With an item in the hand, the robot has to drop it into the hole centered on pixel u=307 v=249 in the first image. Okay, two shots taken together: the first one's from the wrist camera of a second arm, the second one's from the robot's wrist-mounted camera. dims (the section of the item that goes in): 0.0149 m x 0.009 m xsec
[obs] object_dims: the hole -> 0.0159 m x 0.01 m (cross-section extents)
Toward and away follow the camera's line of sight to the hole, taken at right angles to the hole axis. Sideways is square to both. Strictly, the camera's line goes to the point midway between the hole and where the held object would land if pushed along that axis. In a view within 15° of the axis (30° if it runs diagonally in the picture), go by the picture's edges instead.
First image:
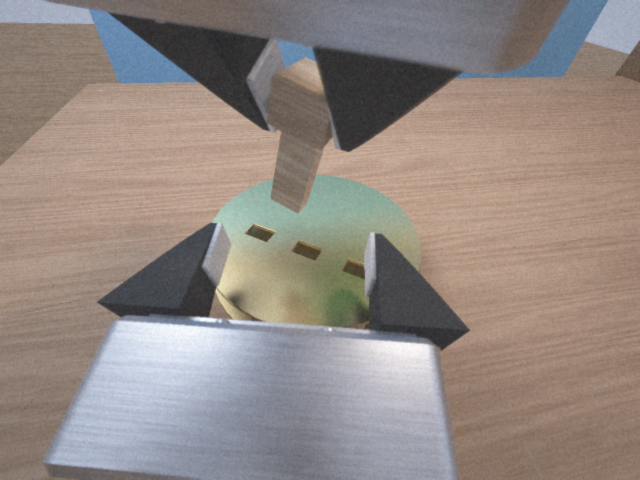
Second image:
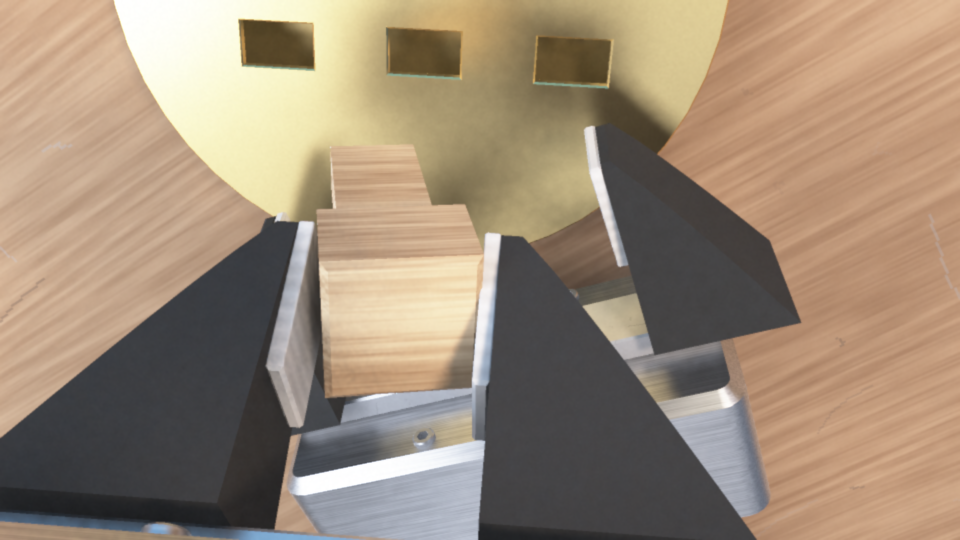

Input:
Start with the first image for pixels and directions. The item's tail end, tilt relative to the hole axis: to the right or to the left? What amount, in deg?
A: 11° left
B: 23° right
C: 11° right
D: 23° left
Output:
C
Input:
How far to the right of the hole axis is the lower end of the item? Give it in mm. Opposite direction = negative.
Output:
-9.1
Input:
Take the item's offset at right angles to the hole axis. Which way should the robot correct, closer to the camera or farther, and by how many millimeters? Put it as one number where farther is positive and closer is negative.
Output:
+7.5 mm
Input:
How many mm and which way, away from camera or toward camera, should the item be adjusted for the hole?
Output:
7.5 mm away from the camera.
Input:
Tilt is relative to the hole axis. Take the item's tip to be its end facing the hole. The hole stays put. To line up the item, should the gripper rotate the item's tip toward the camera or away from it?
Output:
Rotate the tip 8° toward the camera.
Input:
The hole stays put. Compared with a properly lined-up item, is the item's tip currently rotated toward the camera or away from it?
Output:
The tip is rotated 8° away from the camera.
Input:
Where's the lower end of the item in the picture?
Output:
x=289, y=200
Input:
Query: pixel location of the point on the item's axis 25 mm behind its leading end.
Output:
x=299, y=157
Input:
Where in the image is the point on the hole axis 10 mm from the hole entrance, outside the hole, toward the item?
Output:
x=307, y=238
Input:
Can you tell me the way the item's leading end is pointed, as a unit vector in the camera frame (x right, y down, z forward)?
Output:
[-0.25, 0.59, 0.77]
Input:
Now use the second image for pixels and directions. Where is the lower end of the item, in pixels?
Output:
x=372, y=168
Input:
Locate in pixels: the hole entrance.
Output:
x=424, y=53
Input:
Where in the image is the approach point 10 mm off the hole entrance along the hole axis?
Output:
x=418, y=65
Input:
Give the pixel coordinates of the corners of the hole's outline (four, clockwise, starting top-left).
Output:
x=387, y=28, x=461, y=32, x=459, y=78, x=388, y=73
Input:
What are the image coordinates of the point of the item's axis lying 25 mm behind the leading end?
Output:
x=383, y=228
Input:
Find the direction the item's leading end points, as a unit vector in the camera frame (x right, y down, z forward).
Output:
[-0.17, -0.47, 0.86]
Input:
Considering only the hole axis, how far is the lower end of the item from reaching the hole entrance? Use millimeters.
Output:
42.5 mm
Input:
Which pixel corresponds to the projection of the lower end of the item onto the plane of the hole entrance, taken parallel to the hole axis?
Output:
x=403, y=100
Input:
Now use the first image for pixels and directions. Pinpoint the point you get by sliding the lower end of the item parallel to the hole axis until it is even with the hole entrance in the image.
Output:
x=291, y=259
